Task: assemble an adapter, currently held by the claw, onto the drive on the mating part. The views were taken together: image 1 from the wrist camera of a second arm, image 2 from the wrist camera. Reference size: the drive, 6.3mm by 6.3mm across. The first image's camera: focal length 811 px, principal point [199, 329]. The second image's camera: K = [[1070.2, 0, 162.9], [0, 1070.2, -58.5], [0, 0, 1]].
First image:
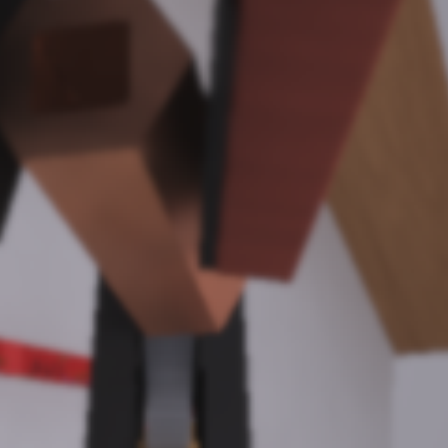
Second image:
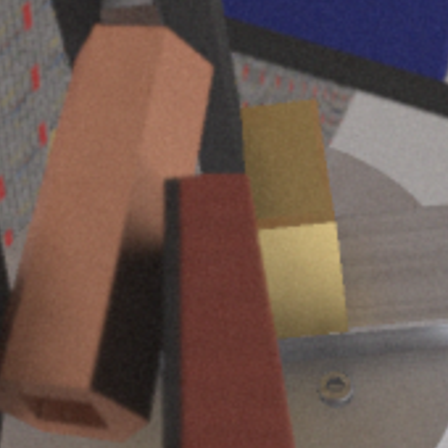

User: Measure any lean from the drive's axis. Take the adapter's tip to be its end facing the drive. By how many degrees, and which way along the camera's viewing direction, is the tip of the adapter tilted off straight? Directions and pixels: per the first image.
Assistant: 11° away from the camera
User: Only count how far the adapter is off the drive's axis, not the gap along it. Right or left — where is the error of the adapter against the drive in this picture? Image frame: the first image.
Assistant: Right
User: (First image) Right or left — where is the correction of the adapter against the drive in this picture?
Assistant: Left
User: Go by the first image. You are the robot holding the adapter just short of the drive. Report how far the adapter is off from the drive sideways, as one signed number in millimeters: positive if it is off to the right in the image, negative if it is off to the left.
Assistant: +1.4 mm
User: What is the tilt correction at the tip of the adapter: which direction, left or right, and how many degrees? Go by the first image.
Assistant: Left, 12°
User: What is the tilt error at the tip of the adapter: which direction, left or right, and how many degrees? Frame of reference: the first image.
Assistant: Right, 12°
